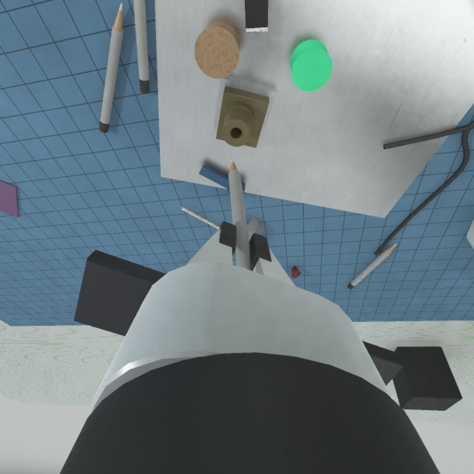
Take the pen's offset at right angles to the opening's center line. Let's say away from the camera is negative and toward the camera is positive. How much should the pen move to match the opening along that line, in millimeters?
+5 mm

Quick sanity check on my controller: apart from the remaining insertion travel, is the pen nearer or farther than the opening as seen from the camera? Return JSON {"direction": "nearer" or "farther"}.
{"direction": "farther"}

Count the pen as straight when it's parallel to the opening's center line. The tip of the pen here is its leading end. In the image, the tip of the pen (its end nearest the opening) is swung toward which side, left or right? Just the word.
left
